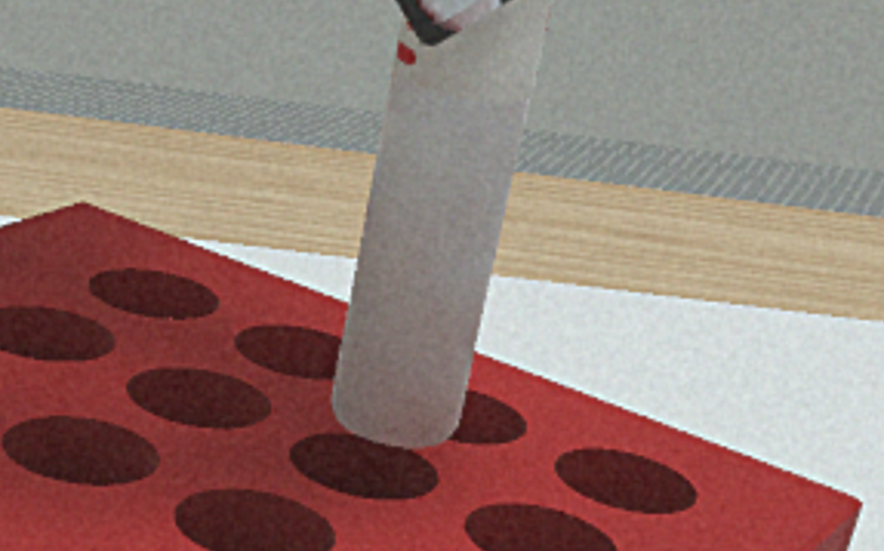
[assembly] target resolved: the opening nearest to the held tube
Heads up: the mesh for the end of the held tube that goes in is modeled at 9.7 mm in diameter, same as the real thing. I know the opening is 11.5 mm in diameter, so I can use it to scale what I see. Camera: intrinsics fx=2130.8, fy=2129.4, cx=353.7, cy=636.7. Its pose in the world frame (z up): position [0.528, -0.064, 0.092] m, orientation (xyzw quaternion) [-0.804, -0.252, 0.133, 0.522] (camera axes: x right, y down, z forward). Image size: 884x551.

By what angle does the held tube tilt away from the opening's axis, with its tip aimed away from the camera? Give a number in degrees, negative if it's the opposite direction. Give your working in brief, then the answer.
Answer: If it were straight, the held tube would be seen about 67° from end-on
It's seen about 67° from end-on
Its rear end leans 67 - 67 = 0°
Answer: 0

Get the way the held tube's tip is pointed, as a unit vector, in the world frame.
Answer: [-0.15, -0.01, -0.99]

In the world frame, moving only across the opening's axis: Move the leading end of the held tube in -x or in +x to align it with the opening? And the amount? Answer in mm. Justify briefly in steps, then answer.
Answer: Move right ≈ -1.4 mm, along [0.87, 0.47, -0.13]
Move away from the camera ≈ 0.0 mm, along [-0.47, 0.88, 0.06]
x: -1.4 × 0.87 + 0.0 × -0.47 = -1.2 mm
Answer: 1.2 mm -x

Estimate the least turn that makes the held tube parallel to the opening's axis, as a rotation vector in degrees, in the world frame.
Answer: [0, 0, 0]

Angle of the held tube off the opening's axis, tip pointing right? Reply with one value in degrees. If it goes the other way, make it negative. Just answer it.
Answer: 0

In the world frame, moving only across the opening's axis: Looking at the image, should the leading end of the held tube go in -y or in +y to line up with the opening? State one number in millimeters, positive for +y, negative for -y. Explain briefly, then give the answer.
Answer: Move right ≈ -1.4 mm, along [0.87, 0.47, -0.13]
Move away from the camera ≈ 0.0 mm, along [-0.47, 0.88, 0.06]
y: -1.4 × 0.47 + 0.0 × 0.88 = -0.7 mm
Answer: -0.7
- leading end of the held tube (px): (392, 421)
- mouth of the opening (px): (364, 465)
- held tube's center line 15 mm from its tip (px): (431, 231)
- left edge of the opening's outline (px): (289, 450)
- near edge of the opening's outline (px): (357, 497)
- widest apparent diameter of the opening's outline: 152 px
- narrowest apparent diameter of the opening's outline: 62 px
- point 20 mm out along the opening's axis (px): (414, 213)
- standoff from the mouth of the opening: 4.0 mm
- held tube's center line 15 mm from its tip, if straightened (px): (431, 231)
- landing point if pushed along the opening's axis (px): (383, 469)
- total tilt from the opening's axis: 0 deg
